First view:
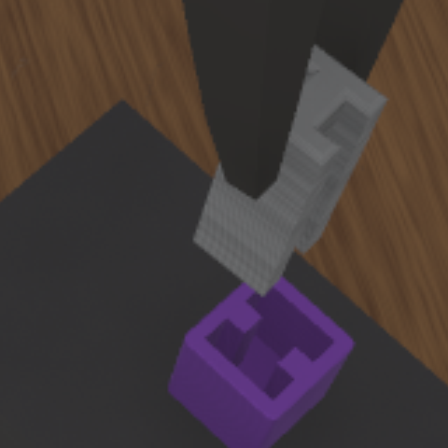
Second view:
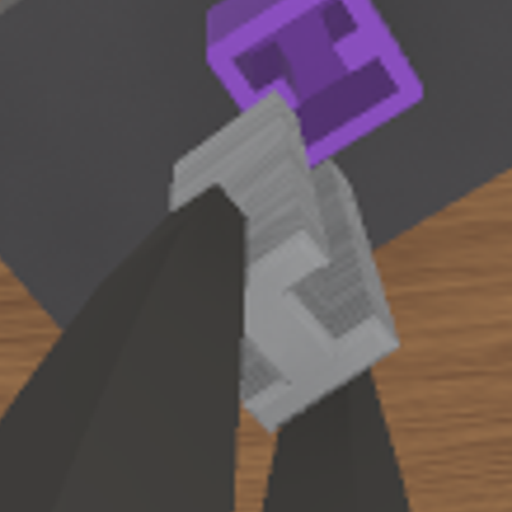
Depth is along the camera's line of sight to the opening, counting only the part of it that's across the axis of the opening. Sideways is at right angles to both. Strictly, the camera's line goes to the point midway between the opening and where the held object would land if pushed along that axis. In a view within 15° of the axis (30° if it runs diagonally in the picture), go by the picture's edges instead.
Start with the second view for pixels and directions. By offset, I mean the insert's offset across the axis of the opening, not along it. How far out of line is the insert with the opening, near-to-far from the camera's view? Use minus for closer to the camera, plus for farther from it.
+3.5 mm
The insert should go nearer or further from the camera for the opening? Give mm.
Nearer, 3.5 mm.
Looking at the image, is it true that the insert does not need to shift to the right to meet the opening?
No
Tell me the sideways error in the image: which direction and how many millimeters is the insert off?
Left, 9.2 mm
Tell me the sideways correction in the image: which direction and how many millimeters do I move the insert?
Right, 9.2 mm
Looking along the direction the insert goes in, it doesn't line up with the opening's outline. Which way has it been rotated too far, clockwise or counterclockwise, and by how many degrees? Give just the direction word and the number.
counterclockwise 4
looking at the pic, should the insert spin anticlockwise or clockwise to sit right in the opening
clockwise
